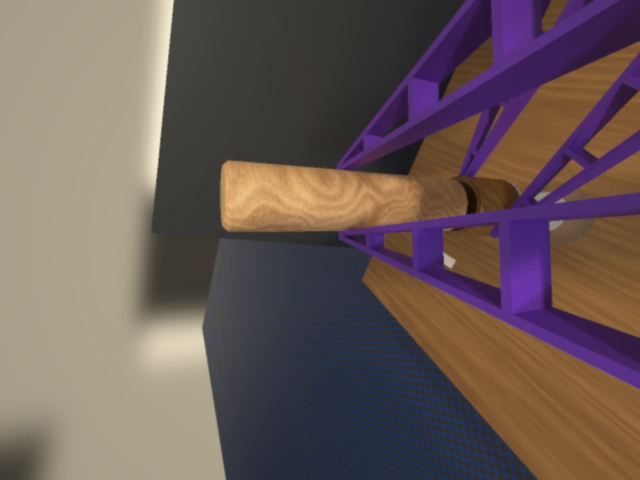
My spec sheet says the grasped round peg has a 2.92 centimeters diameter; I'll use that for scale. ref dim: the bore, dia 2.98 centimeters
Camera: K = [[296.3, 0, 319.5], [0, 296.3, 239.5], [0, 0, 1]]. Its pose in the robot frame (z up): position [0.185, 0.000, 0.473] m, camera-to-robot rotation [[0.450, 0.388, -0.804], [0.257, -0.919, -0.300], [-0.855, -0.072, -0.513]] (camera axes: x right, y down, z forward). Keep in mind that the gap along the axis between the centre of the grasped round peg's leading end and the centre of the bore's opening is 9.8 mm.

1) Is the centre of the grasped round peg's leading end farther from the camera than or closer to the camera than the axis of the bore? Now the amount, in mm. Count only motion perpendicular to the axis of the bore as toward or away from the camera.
closer, 4.1 mm

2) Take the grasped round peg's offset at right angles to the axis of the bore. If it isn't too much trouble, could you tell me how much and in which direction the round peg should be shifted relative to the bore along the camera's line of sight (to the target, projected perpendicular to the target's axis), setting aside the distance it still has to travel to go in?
4.1 mm away from the camera

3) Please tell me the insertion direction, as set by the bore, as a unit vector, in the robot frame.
[0.10, 0.13, -0.99]

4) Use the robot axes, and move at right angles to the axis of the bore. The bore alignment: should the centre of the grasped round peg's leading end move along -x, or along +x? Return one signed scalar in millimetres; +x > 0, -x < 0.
-3.8

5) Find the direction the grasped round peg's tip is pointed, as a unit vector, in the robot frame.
[0.10, 0.13, -0.99]

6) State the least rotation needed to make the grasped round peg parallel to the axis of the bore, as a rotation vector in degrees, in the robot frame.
[0, 0, 0]
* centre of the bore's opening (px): [455, 206]
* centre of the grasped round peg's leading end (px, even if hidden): [448, 205]
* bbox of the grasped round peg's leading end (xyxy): [432, 183, 466, 227]
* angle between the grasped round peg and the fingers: 90°
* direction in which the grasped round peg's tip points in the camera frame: [0.92, -0.01, 0.39]
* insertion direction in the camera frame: [0.92, -0.01, 0.39]
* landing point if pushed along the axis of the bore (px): [461, 205]
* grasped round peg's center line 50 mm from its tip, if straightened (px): [374, 202]
